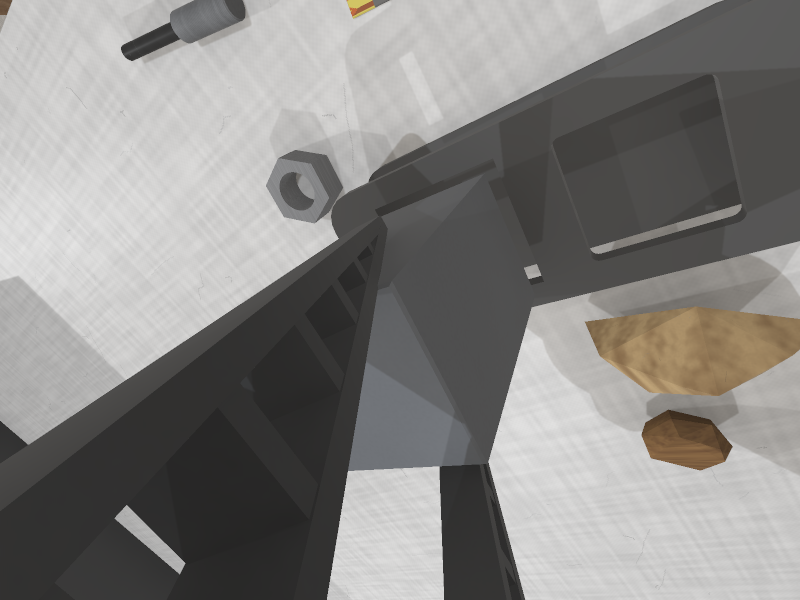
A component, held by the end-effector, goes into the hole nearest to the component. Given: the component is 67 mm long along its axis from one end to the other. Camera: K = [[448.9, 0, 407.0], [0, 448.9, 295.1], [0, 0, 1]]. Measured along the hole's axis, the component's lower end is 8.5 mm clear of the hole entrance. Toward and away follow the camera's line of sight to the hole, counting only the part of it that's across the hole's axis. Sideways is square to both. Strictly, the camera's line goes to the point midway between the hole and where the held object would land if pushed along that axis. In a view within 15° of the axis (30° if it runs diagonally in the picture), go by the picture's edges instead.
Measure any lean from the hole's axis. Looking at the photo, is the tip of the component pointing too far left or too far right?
It's pointing too far right.
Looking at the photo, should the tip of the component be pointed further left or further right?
It should be pointed further left.
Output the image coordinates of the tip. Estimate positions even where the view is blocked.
(451, 255)
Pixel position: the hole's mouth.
(457, 244)
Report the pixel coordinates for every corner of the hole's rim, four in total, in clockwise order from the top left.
(374, 209), (492, 158), (544, 281), (430, 312)
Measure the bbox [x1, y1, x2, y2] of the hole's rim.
[374, 158, 544, 312]
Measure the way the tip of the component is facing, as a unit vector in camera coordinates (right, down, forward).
[0.36, -0.48, 0.80]
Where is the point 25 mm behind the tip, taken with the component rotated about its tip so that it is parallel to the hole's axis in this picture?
(429, 296)
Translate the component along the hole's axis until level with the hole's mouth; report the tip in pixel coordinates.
(457, 244)
